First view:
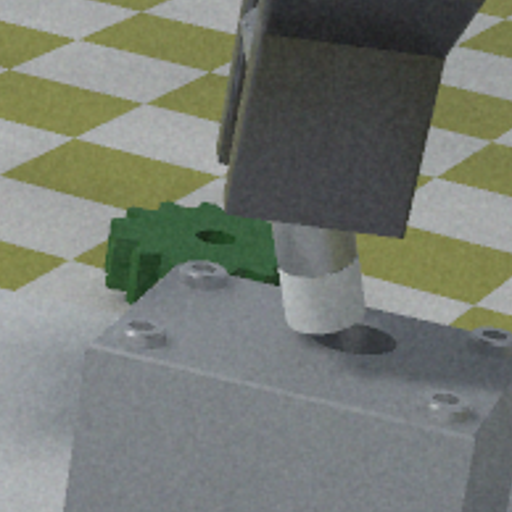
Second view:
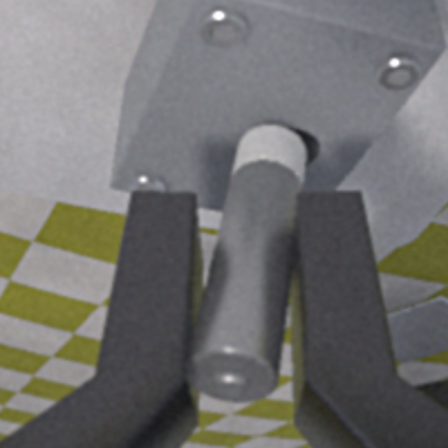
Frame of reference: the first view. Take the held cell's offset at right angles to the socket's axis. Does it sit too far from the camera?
No.
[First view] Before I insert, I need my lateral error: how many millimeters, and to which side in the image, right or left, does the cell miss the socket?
4.0 mm, left
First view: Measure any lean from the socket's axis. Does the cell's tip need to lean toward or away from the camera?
It needs to lean toward the camera.
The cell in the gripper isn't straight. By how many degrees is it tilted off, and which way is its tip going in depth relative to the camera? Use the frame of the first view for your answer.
10°, tip away from the camera
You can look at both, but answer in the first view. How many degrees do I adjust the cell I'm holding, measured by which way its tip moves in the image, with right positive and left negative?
-16°
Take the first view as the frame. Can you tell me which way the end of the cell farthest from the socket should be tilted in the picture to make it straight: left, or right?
Right
